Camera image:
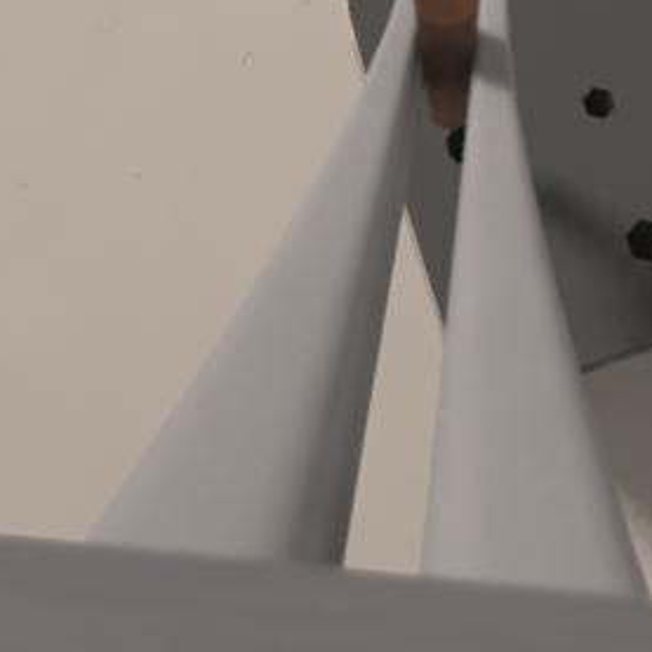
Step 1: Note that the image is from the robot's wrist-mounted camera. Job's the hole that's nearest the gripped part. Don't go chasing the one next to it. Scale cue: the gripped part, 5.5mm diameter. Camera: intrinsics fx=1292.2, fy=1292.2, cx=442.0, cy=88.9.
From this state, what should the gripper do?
Swing the gripped part's tail end 3° up in the image, pivoting on its tip. Move the gripped part 2 mm right and 1 mm down in the image. Then guide it straight in.

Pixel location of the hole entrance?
[467, 144]

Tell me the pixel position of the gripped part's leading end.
[450, 107]

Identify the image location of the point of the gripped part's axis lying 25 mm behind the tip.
[448, 64]

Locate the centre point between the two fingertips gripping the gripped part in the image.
[451, 42]

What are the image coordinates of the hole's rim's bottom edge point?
[467, 165]

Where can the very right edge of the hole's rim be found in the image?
[488, 144]

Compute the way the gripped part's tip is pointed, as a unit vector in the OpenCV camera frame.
[0.01, 0.19, 0.98]

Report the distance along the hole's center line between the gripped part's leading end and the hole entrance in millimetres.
Hard to tell from nearly end-on: roughly 10 to 29 mm. A side view would settle it.

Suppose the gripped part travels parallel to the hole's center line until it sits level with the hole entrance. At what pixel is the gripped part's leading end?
[450, 135]

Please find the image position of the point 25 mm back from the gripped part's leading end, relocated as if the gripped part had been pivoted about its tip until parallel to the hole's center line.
[449, 54]
